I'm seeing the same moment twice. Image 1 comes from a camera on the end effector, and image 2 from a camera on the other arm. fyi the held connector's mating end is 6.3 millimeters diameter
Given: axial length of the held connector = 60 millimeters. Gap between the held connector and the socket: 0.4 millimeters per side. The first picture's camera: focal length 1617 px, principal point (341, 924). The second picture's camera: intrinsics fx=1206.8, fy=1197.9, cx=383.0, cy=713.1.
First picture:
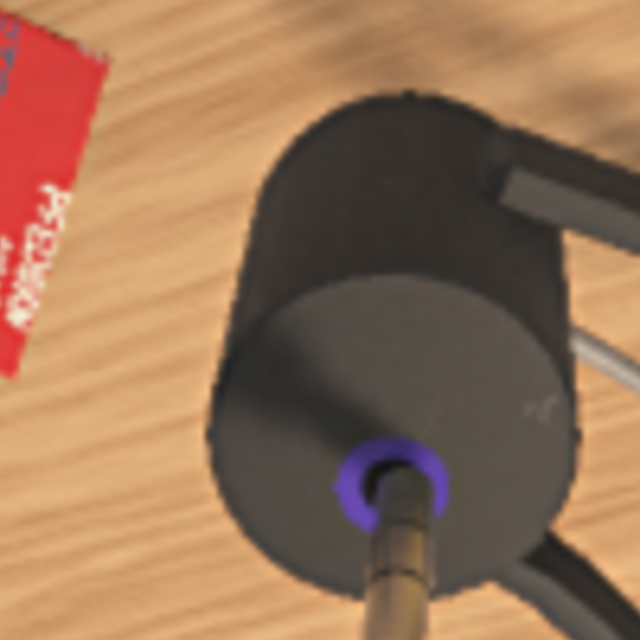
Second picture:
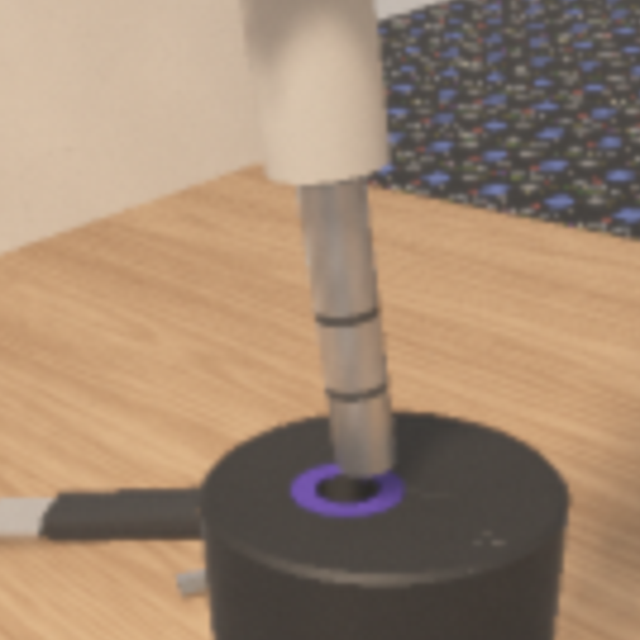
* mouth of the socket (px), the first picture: (392, 487)
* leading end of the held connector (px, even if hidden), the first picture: (407, 487)
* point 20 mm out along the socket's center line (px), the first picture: (385, 595)
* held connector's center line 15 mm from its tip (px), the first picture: (399, 582)
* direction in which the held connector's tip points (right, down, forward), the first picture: [0.08, -0.79, 0.60]
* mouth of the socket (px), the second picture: (348, 489)
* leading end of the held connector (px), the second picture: (367, 469)
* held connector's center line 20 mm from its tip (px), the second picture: (343, 278)
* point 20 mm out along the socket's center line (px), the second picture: (345, 300)
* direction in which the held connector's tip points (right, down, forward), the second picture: [0.11, 0.78, 0.62]
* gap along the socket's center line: 2.7 mm
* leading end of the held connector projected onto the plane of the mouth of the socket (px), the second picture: (368, 493)
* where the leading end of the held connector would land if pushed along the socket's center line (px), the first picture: (408, 473)
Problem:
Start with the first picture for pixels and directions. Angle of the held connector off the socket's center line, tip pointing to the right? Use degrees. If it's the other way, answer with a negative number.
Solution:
1.1
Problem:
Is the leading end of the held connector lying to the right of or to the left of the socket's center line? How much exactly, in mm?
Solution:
1.5 mm right
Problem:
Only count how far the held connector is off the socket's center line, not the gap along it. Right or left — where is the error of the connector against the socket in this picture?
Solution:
Right
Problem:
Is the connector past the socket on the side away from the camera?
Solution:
No
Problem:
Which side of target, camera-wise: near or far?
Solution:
Near.
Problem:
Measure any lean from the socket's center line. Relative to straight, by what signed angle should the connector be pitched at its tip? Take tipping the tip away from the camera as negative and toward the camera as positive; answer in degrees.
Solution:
-6.4°
